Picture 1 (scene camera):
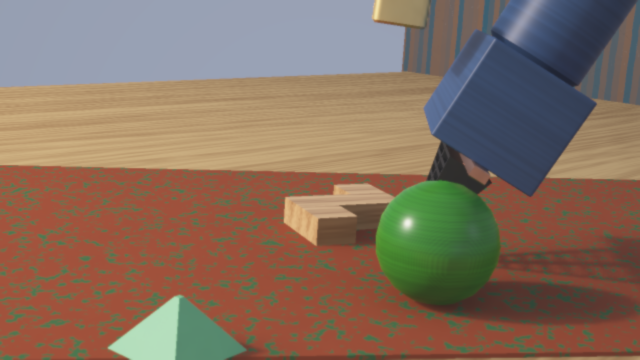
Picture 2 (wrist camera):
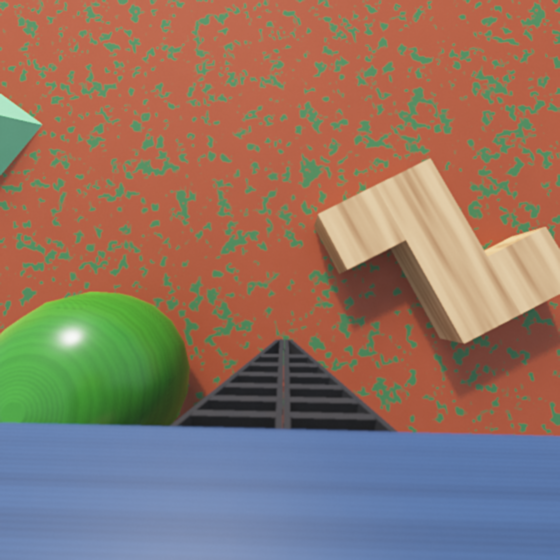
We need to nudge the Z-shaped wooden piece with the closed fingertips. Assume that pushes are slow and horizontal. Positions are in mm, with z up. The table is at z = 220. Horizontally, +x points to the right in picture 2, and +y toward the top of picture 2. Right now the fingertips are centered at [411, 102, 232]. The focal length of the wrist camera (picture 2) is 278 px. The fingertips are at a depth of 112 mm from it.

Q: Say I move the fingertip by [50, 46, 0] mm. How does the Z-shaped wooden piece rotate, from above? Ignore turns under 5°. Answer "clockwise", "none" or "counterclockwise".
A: clockwise

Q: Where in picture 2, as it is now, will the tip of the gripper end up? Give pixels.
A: [403, 232]
